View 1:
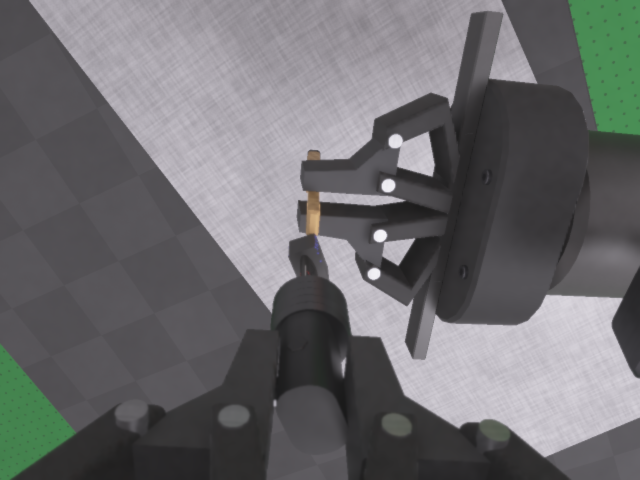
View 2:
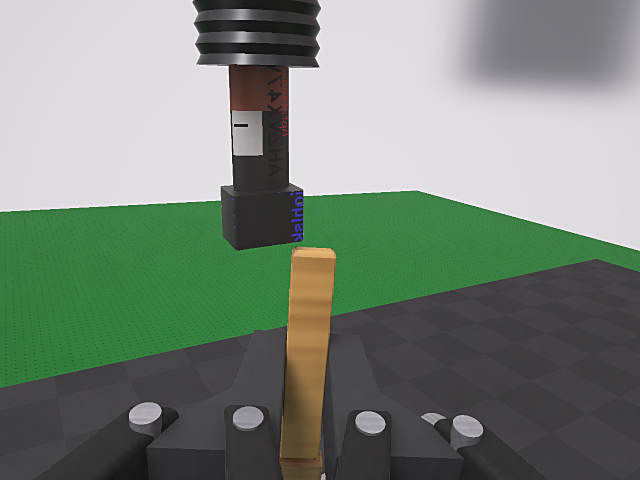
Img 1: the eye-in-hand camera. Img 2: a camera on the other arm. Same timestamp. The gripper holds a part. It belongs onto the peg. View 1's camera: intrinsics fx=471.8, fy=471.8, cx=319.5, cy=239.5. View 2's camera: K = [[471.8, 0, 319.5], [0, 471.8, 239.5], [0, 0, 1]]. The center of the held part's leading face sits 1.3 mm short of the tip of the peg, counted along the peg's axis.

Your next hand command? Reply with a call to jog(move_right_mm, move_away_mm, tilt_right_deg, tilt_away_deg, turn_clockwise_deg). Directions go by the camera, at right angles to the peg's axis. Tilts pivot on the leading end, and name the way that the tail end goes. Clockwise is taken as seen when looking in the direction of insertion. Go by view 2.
jog(9.7, -0.4, 3, 2, 23)

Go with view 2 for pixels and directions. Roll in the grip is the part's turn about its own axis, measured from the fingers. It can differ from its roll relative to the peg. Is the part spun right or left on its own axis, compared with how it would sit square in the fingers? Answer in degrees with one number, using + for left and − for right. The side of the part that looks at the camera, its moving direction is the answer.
-23

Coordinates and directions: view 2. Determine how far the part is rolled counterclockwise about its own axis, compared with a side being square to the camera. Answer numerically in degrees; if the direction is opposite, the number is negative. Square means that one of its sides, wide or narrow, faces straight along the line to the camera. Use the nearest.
20
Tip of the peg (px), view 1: [312, 224]
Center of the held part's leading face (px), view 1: [308, 254]
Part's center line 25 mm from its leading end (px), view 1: [309, 298]
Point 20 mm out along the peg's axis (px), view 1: [312, 250]
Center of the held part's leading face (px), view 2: [262, 239]
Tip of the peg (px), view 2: [314, 249]
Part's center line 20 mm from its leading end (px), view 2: [260, 129]
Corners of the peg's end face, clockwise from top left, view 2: [295, 245], [332, 247], [333, 252], [295, 250]
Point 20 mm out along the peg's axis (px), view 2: [322, 141]
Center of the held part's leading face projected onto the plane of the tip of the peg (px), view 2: [262, 245]
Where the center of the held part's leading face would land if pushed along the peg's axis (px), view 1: [308, 252]
